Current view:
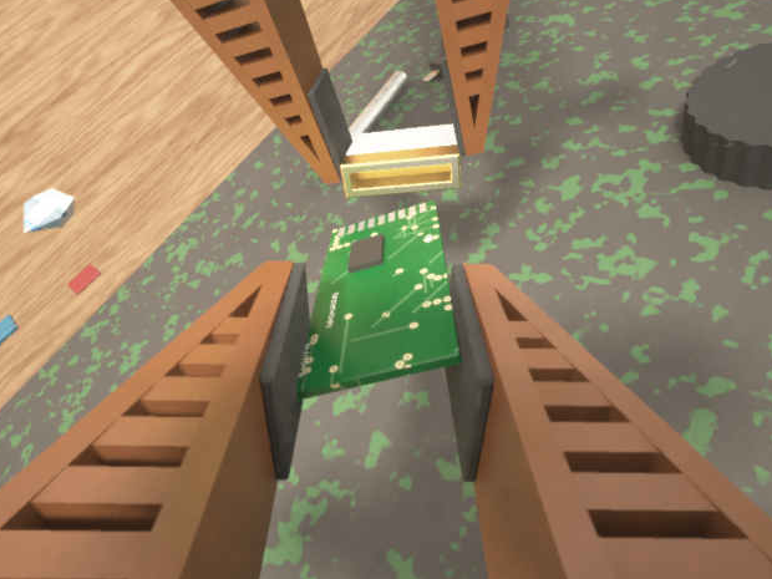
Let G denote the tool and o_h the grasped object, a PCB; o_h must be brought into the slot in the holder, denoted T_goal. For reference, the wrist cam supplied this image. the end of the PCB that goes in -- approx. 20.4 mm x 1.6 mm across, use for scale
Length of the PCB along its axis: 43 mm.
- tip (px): (383, 218)
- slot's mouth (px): (400, 177)
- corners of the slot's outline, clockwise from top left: (350, 173), (450, 164), (451, 181), (353, 189)
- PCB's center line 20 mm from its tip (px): (380, 273)
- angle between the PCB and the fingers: 2°
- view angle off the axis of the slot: 23°
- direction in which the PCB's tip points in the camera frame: [0.03, -0.53, 0.85]
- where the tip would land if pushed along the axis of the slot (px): (395, 176)
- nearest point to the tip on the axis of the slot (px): (389, 219)

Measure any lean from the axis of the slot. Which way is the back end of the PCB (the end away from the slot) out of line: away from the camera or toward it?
Toward it

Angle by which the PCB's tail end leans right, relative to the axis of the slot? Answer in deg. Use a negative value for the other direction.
5

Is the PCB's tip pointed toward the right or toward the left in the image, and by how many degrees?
Toward the left, 5°

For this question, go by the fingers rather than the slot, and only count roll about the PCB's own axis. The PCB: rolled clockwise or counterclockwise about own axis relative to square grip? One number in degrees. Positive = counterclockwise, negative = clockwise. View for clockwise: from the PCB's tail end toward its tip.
20

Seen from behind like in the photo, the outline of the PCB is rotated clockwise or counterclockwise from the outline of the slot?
counterclockwise

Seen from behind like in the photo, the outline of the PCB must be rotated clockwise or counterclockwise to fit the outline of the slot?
clockwise
